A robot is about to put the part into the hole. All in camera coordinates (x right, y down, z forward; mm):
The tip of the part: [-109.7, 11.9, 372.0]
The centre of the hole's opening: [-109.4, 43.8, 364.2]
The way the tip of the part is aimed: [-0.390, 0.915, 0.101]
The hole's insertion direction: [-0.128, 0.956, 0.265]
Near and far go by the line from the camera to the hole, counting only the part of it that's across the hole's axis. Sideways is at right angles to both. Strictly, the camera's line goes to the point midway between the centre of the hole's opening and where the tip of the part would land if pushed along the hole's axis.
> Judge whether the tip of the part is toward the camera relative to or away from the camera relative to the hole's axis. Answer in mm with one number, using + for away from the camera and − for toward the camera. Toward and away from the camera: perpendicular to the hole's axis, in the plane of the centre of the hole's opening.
16.5

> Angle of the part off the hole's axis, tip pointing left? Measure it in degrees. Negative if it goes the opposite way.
17

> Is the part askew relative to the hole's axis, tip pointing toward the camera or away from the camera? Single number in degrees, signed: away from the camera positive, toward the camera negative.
-4

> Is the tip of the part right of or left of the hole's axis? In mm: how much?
Right, 0.3 mm
